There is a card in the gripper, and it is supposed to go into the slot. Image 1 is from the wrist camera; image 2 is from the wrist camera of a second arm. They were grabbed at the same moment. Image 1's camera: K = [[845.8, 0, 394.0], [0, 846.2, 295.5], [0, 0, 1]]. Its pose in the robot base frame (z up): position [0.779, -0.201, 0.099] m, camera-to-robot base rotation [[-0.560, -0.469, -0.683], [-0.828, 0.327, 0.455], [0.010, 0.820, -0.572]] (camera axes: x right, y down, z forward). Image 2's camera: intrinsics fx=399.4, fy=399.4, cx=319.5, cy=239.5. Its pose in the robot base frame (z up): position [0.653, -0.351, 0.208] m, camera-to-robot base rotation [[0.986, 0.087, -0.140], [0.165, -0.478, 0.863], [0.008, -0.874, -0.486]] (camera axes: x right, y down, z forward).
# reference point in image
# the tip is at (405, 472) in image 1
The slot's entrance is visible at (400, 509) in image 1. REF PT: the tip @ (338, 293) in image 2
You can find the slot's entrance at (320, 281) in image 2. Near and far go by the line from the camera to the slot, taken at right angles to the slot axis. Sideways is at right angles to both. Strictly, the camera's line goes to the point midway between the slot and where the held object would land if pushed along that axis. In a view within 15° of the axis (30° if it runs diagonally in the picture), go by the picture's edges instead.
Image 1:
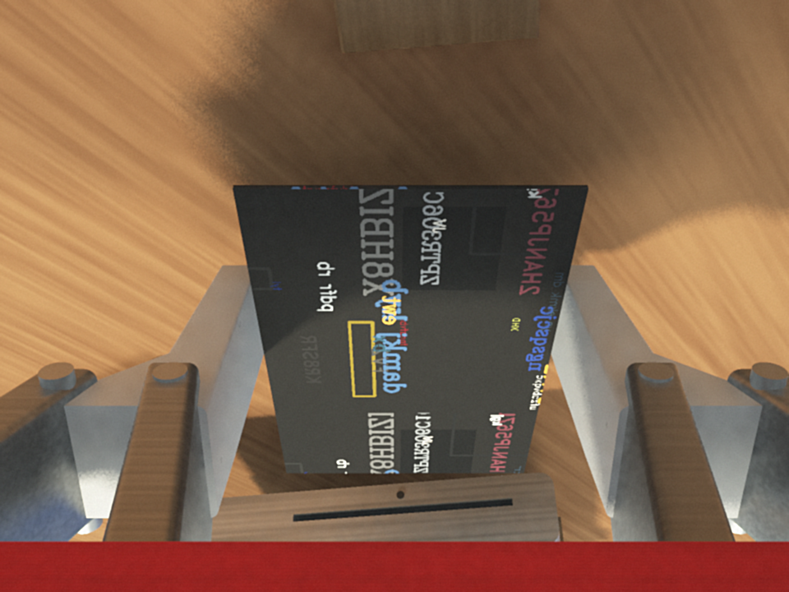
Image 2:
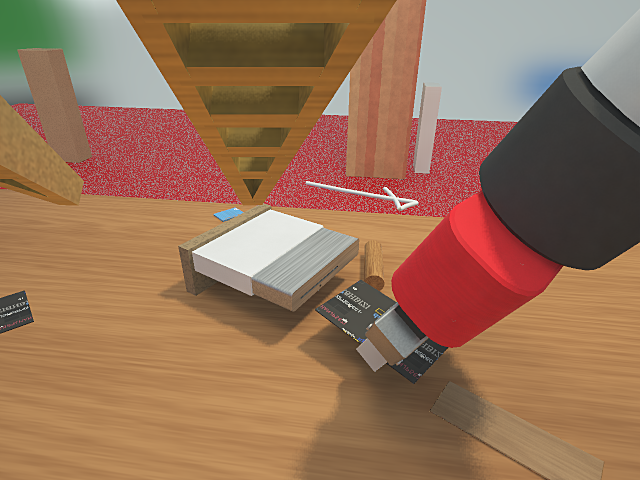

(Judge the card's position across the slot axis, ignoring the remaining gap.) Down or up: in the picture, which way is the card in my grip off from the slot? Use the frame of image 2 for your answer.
down

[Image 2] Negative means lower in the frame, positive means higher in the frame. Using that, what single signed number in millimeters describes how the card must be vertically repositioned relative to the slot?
+4 mm

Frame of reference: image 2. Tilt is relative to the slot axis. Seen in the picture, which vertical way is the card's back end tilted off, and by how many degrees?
Down, 11.6°

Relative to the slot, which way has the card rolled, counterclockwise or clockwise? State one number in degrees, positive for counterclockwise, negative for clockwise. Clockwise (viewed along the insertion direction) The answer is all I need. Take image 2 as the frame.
0.0

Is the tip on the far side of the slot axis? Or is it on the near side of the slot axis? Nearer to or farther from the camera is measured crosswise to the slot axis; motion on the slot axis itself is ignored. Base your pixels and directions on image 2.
near side

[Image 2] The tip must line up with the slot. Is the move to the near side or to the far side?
far side

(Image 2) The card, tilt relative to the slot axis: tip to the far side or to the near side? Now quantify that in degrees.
far side, 3.6 deg

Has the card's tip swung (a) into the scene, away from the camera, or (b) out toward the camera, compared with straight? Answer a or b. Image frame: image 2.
a

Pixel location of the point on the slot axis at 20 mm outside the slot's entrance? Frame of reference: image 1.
(385, 478)

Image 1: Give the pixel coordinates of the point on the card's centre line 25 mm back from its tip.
(406, 410)

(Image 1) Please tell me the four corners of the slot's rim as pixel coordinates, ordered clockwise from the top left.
(294, 514), (510, 497), (511, 505), (294, 521)

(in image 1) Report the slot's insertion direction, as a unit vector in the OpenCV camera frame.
[0.18, 0.56, 0.81]

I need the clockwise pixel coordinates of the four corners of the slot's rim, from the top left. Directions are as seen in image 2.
(300, 297), (337, 265), (337, 267), (300, 299)

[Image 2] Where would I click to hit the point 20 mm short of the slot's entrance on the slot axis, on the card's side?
(341, 289)

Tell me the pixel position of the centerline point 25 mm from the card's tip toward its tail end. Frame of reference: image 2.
(364, 311)

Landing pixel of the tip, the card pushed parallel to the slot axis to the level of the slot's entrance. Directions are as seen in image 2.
(317, 285)

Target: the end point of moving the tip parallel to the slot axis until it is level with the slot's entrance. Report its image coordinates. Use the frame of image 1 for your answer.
(418, 504)

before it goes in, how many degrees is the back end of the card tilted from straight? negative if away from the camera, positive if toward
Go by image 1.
-2.3°
